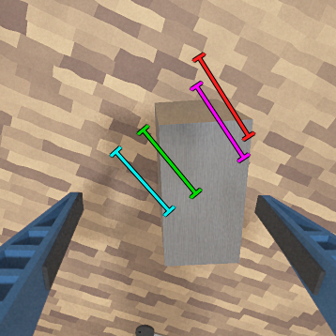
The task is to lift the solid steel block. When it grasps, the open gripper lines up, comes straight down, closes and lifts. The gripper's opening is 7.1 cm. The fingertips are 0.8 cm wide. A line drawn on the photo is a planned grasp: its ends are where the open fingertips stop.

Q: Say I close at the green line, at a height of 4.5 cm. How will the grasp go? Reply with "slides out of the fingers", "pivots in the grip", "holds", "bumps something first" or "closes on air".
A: bumps something first
